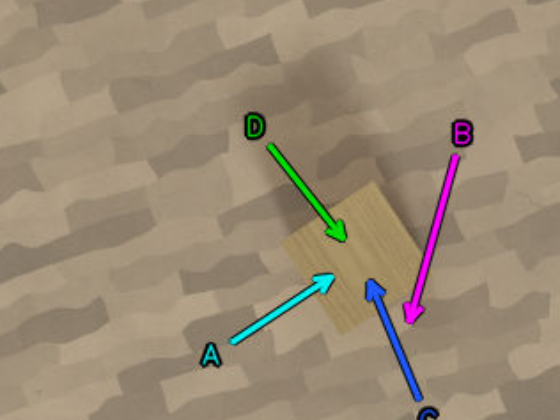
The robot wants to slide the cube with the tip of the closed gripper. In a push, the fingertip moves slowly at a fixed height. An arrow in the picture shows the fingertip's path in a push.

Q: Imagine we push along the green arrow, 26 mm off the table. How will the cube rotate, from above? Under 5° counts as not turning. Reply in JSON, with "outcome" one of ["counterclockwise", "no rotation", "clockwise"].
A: {"outcome": "no rotation"}

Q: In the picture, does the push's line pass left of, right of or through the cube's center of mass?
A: Through it

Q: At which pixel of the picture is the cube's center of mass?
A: (359, 257)

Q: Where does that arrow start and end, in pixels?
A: From (270, 146) to (342, 238)
